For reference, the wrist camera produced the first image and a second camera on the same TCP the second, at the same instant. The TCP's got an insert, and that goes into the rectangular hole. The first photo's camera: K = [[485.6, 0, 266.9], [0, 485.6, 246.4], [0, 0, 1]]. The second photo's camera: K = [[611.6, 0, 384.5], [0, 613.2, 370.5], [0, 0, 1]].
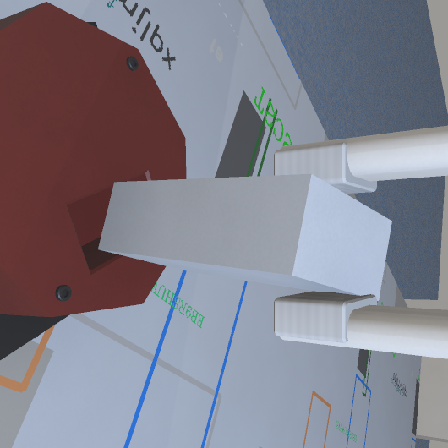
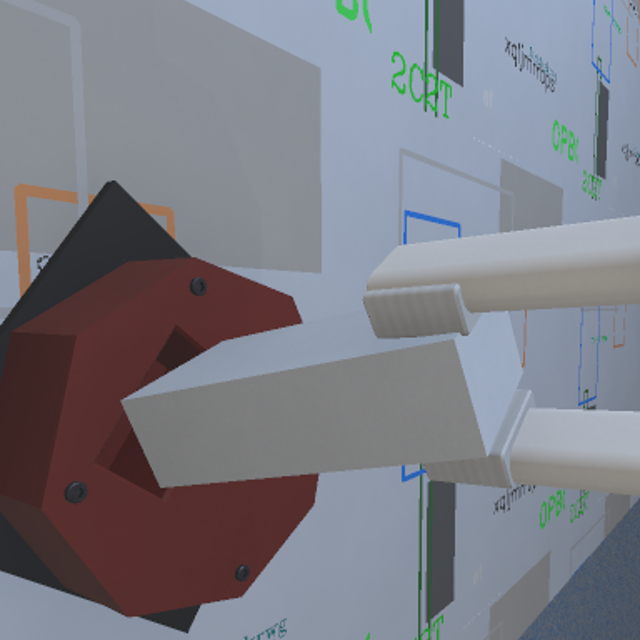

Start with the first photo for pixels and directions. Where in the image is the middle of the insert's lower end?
(155, 230)
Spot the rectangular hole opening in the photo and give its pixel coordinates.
(121, 218)
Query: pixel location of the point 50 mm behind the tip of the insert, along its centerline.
(265, 238)
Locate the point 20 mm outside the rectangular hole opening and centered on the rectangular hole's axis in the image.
(166, 215)
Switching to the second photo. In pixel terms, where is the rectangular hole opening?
(170, 414)
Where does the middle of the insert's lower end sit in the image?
(194, 408)
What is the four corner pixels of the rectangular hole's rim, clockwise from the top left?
(176, 329), (230, 374), (164, 499), (97, 463)
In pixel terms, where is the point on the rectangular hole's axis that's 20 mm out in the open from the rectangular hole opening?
(221, 422)
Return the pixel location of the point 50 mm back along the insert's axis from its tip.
(374, 378)
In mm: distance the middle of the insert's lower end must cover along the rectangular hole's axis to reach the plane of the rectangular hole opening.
14.1 mm
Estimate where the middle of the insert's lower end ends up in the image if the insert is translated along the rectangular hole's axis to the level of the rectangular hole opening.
(158, 402)
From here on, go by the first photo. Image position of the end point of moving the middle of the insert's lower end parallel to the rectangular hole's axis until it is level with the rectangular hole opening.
(124, 232)
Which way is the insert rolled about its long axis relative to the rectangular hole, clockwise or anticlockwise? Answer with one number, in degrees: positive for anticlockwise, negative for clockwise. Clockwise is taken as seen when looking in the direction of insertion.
-35
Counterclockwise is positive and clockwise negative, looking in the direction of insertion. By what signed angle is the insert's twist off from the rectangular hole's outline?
-35°
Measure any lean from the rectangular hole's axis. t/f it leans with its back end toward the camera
true
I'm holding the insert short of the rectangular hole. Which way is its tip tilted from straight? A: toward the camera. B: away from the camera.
B
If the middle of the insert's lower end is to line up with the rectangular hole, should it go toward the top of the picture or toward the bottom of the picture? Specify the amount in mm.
up, 4.9 mm
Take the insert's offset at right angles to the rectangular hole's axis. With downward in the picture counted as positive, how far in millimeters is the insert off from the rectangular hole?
+4.9 mm
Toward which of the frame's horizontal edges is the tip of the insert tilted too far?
Toward the top edge
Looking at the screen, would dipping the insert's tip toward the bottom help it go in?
Yes
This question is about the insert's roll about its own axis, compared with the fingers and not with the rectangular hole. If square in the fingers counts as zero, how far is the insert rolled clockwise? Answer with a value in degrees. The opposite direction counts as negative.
13
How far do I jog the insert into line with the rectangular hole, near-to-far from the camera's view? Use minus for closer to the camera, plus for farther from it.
-0.7 mm
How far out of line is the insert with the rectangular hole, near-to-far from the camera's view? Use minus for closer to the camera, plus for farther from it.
+0.7 mm
